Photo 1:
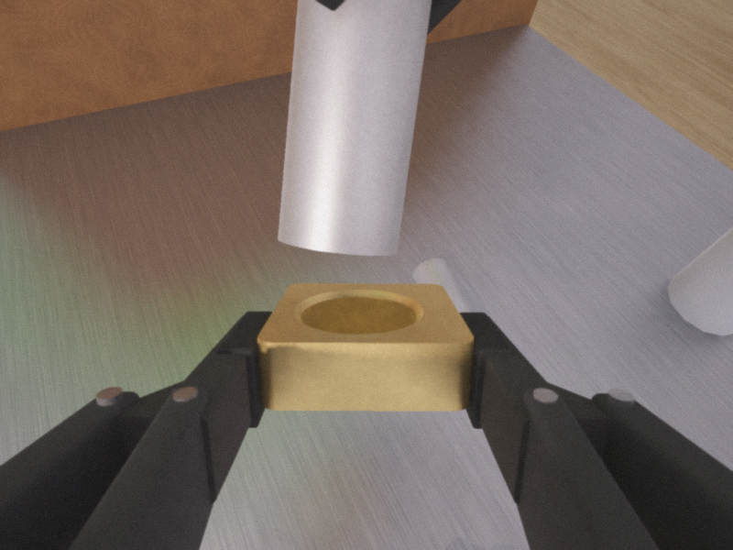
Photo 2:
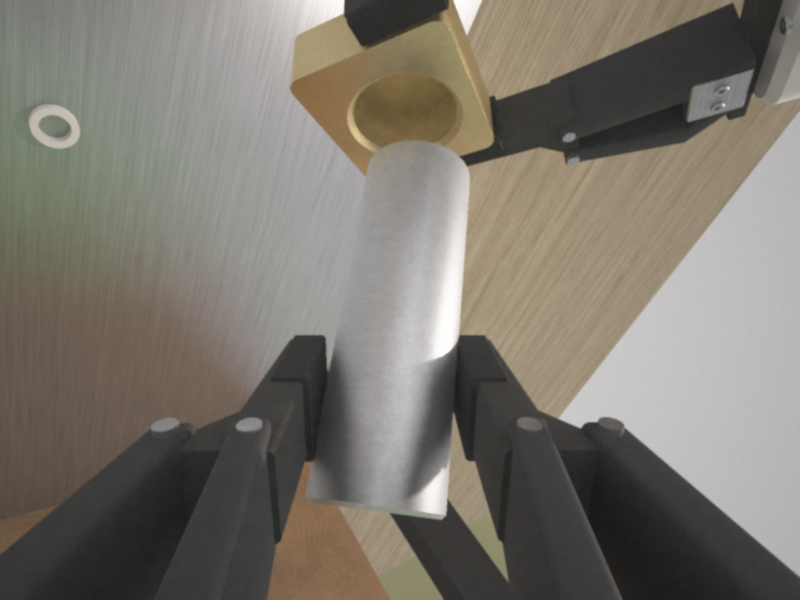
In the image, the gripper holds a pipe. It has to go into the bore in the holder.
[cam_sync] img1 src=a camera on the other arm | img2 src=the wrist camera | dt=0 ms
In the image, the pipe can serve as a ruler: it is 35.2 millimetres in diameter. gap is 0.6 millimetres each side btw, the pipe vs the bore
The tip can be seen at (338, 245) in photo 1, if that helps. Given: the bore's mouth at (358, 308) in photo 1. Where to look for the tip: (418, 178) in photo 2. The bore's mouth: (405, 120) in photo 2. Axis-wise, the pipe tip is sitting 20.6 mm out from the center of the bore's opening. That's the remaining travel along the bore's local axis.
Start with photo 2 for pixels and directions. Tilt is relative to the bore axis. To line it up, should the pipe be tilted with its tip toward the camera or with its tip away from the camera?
Tilt it 4° with its tip toward the camera.
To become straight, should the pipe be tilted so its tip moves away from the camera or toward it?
It should be tilted so its tip moves toward the camera.
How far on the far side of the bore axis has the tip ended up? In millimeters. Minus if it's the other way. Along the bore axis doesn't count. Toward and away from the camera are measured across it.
5.0
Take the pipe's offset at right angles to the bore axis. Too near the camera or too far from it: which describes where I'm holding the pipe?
Too far from it.
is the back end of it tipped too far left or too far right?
left
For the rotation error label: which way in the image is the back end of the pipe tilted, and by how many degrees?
Left, 7°
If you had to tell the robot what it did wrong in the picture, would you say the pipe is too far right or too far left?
I'd say it's too far right.
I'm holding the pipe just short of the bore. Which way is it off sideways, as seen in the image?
Right.
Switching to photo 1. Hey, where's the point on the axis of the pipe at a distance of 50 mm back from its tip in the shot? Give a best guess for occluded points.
(358, 65)
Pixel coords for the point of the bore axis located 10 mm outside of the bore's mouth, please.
(358, 278)
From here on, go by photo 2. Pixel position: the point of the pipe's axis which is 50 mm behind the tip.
(400, 310)
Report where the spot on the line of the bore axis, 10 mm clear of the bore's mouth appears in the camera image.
(405, 144)
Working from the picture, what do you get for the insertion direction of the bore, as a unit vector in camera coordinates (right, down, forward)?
[-0.01, -0.94, 0.35]
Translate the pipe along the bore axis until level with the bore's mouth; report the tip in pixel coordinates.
(416, 130)
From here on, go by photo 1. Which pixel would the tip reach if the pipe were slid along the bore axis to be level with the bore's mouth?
(339, 310)
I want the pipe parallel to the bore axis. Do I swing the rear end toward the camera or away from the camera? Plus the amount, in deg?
toward, 5°
